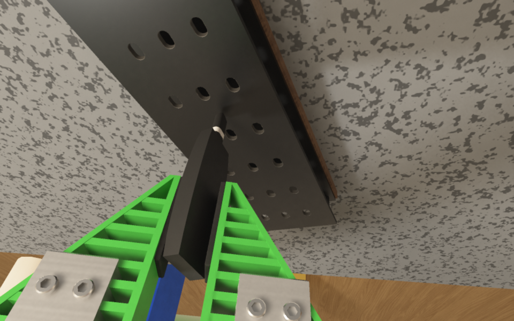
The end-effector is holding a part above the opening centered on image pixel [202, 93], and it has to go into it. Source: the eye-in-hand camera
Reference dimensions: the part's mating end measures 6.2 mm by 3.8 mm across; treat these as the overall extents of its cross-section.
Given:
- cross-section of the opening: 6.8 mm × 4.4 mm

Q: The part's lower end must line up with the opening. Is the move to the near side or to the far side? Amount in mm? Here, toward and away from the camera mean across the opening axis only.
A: 7 mm to the near side
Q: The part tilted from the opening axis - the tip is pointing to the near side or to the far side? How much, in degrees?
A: 8 deg to the far side
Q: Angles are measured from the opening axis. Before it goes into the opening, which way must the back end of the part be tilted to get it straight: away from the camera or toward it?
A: The back end must be tilted 8° away from the camera.
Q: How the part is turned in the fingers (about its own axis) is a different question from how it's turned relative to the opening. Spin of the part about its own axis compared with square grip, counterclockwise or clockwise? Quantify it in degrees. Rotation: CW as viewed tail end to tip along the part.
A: 28 deg counterclockwise
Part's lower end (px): (222, 116)
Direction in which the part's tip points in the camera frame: [0.07, -0.69, 0.72]
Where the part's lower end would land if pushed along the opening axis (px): (222, 113)
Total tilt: 8 deg
